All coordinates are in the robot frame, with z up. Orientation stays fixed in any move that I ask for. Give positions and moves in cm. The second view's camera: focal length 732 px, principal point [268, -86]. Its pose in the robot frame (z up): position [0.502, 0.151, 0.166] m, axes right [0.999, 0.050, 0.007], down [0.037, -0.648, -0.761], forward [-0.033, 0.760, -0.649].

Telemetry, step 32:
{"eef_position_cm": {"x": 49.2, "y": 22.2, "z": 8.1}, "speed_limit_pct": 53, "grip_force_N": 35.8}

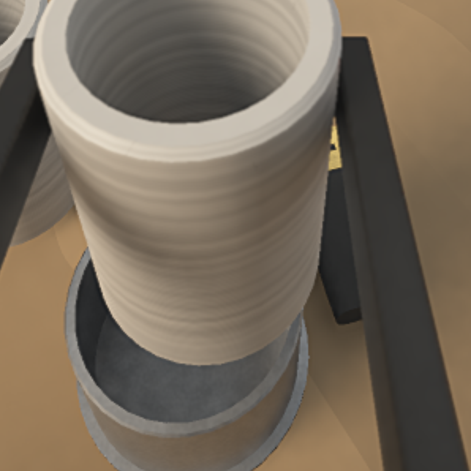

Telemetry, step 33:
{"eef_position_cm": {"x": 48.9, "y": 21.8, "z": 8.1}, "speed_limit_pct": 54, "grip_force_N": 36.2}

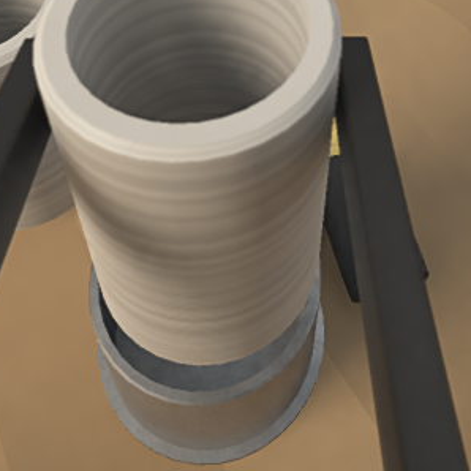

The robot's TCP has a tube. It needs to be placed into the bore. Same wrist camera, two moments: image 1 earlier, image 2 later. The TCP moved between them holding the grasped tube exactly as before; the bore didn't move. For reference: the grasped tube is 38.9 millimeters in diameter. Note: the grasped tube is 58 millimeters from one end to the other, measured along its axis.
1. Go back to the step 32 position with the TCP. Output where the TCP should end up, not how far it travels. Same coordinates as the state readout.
{"x": 49.2, "y": 22.2, "z": 8.1}
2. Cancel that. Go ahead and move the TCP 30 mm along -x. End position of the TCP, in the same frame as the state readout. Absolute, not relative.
{"x": 45.9, "y": 21.8, "z": 8.1}
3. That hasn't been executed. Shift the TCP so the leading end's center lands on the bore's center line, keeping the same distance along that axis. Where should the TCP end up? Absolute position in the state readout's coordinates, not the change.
{"x": 48.8, "y": 21.8, "z": 8.1}
